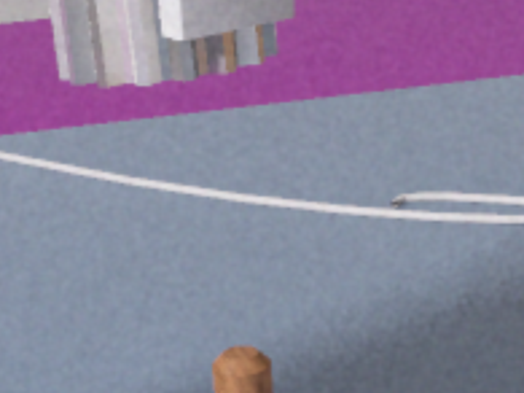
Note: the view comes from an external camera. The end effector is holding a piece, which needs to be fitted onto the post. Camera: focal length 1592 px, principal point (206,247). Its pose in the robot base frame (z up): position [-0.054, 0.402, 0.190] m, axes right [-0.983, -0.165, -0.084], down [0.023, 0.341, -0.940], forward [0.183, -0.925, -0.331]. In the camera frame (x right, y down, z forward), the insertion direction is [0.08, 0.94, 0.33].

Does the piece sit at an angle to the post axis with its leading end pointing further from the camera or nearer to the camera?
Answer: Nearer
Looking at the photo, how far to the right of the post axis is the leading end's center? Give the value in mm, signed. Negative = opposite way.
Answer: -7.0
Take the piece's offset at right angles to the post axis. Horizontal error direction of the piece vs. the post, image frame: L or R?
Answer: L
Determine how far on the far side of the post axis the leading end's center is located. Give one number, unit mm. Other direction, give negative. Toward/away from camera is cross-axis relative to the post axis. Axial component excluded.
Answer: 12.4
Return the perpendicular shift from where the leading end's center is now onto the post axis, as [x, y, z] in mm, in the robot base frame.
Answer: [-9.3, 10.8, 0.0]
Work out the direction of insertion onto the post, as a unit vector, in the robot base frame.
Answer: [0.00, 0.00, -1.00]
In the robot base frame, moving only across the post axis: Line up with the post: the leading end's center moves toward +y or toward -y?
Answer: +y
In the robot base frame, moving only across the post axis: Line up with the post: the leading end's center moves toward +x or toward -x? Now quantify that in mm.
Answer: -x, 9.3 mm
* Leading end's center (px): (169,62)
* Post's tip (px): (240,352)
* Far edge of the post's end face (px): (239,345)
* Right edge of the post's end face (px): (258,351)
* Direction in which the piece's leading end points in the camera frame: [0.12, 0.95, 0.29]
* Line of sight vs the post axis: 67°
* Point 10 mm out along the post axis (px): (235,292)
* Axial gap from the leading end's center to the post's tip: 43.8 mm
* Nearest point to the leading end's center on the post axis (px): (217,76)
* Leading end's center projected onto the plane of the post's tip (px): (193,326)
